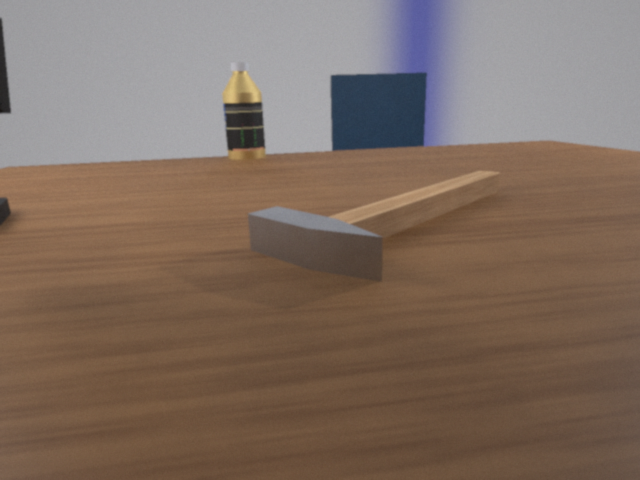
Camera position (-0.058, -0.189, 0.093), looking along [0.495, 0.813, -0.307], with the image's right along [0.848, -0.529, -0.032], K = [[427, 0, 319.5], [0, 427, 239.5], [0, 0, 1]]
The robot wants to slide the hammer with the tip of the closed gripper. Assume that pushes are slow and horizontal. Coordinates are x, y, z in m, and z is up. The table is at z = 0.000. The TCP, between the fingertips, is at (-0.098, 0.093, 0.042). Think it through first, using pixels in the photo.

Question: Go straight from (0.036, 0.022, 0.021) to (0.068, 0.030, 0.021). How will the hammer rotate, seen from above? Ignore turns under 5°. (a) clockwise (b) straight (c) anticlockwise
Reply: Center of mass: (327, 232)
Path: (268, 237) to (308, 224)
Looking along the push, its line passes 0.001 m right of the center of mass.
That leaves almost no lever to turn it.
Answer: b
